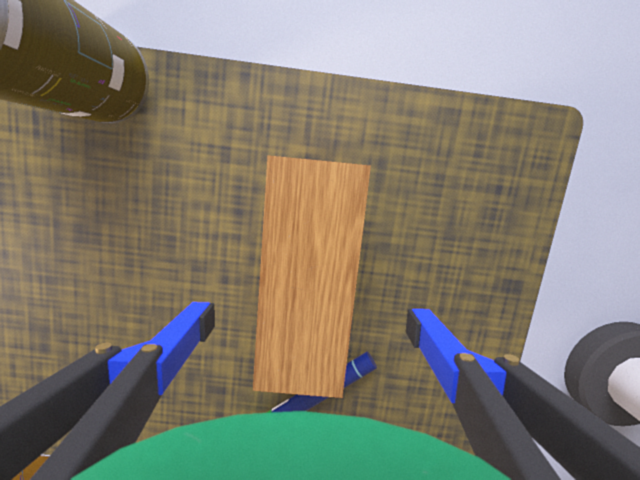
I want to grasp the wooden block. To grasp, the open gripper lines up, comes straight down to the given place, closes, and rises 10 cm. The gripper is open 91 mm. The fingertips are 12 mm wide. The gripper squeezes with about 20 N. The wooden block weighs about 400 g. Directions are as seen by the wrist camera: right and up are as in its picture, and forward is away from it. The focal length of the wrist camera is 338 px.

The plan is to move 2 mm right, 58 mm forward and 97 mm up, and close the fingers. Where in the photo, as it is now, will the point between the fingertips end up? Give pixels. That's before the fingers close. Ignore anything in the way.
[315, 146]

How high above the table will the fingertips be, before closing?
45 mm

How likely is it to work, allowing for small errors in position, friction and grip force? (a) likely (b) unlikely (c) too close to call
b
